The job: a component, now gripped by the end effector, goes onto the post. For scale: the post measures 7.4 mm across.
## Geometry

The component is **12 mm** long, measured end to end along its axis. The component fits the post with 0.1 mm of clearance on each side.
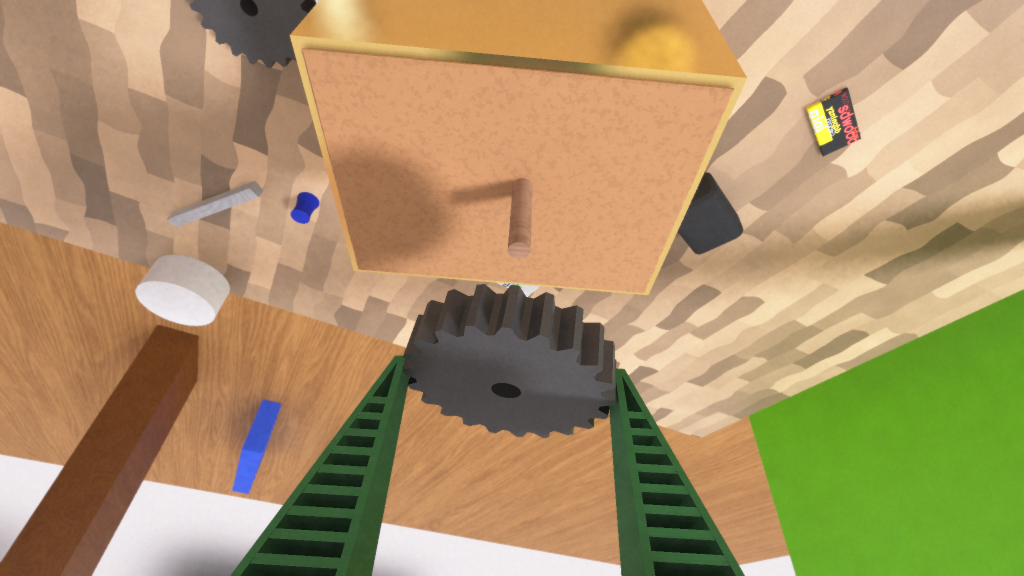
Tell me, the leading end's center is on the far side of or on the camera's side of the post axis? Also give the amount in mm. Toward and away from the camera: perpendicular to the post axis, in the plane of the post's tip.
0.0 mm
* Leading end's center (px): (513, 351)
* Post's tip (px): (519, 250)
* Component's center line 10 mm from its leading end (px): (507, 383)
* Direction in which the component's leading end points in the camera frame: [0.16, -0.75, 0.64]
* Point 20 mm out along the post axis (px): (516, 298)
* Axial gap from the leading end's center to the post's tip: 38.4 mm
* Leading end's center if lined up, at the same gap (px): (513, 351)
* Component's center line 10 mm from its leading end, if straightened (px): (511, 384)
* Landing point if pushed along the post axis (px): (518, 250)
